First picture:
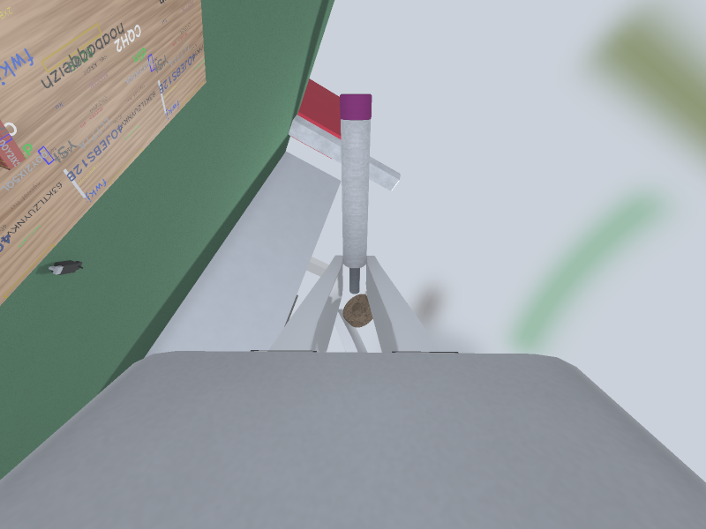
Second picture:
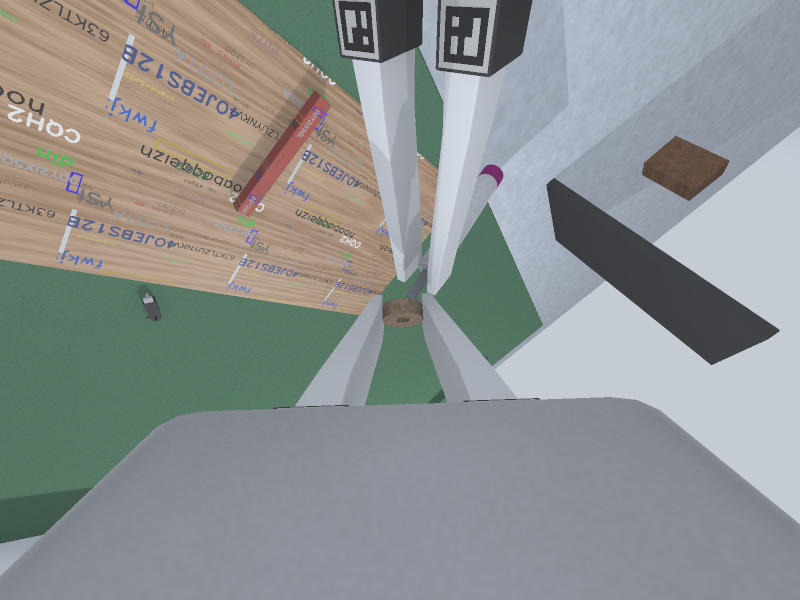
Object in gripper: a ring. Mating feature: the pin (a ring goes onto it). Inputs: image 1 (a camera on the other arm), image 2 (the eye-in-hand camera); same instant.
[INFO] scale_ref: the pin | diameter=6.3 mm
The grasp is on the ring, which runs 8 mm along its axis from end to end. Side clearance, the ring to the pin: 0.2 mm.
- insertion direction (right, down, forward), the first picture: [0.00, -0.86, -0.51]
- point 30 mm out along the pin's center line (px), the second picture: (378, 346)
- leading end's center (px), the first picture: (356, 306)

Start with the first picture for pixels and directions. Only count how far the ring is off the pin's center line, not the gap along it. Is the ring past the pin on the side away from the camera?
No

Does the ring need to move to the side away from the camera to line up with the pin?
Yes
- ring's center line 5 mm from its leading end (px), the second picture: (402, 315)
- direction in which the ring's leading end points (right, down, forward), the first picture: [-0.53, -0.66, -0.53]

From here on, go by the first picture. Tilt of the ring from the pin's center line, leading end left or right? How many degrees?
32° left

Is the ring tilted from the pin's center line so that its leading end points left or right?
left
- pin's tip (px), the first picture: (354, 292)
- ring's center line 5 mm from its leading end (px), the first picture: (360, 311)
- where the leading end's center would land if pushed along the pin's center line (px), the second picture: (409, 295)
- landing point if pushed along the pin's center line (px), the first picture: (356, 297)

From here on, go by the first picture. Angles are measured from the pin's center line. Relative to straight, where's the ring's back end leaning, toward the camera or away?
It's leaning away from the camera.

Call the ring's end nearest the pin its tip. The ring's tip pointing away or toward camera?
toward
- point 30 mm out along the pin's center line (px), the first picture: (354, 328)
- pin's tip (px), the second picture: (409, 300)
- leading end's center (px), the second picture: (402, 306)
